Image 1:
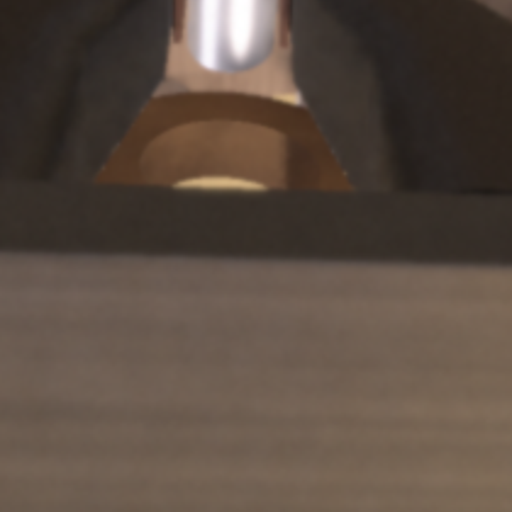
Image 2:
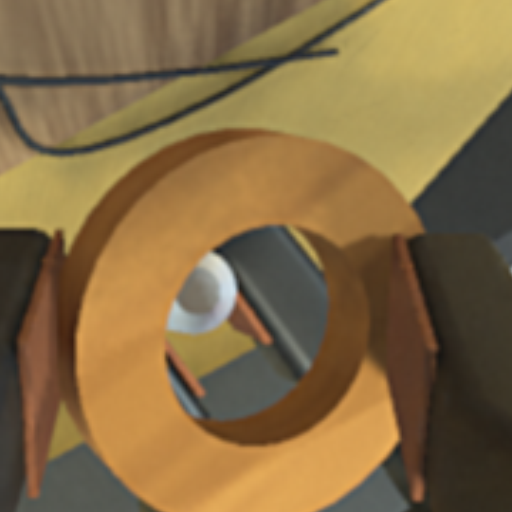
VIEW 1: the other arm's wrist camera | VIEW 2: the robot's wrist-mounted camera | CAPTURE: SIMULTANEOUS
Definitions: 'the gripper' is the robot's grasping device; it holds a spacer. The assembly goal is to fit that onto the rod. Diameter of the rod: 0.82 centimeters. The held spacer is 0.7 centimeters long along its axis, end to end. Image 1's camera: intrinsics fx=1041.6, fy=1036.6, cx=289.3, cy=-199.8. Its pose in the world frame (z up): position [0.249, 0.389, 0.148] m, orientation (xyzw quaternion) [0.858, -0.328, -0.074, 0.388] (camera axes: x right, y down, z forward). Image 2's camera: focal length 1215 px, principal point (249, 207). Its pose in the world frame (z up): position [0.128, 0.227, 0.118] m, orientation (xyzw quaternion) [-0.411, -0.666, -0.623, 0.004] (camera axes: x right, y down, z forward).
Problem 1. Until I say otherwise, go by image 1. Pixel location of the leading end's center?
(231, 166)
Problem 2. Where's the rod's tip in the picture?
(230, 55)
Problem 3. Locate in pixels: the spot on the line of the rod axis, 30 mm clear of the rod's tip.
(220, 256)
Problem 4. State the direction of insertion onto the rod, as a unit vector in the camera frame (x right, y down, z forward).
[0.06, -0.87, -0.49]
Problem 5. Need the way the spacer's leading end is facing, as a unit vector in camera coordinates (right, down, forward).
[0.11, -0.97, -0.20]
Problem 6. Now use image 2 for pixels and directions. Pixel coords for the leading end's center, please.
(234, 316)
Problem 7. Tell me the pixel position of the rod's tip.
(197, 291)
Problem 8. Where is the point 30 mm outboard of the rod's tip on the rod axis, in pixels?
(272, 289)
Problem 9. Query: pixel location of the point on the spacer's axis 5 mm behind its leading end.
(260, 330)
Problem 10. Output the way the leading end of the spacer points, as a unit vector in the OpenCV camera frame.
[-0.43, -0.15, 0.89]
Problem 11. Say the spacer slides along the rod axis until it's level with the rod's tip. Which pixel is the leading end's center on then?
(206, 314)
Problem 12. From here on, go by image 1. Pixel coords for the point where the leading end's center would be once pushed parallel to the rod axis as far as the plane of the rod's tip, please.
(236, 72)
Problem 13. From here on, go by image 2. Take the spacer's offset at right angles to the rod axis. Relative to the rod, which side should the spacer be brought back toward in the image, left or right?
Left
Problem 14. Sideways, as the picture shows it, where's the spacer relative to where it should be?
Too far right
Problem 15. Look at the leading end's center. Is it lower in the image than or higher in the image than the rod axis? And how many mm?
lower, 2.2 mm
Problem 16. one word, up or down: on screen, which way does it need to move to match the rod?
up
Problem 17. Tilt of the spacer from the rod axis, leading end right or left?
left
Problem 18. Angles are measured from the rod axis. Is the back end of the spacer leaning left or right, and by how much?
Right, 13°
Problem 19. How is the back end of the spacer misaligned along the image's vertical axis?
Tilted down
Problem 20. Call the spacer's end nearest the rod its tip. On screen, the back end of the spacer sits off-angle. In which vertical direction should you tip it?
Up
